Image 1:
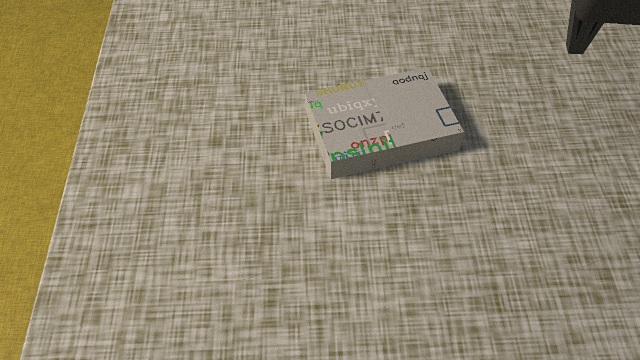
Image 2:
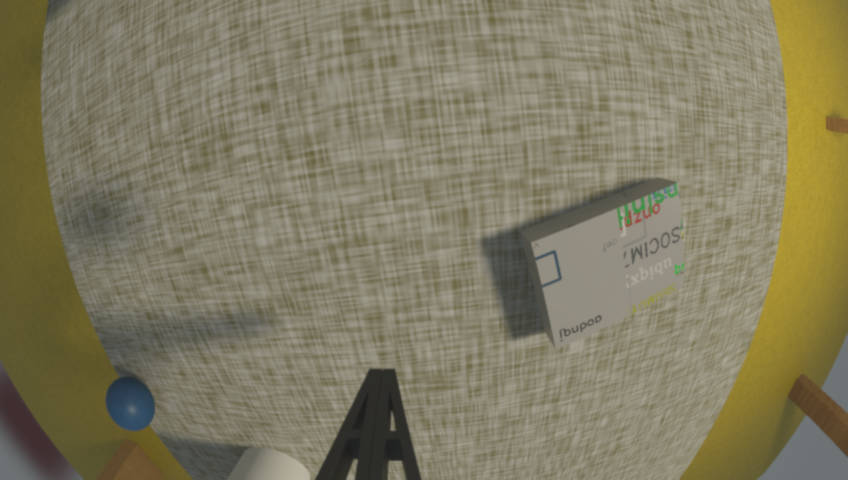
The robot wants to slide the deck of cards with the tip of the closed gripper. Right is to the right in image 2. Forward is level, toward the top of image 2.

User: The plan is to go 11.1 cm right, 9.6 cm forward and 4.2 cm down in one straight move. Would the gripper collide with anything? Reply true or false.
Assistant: false
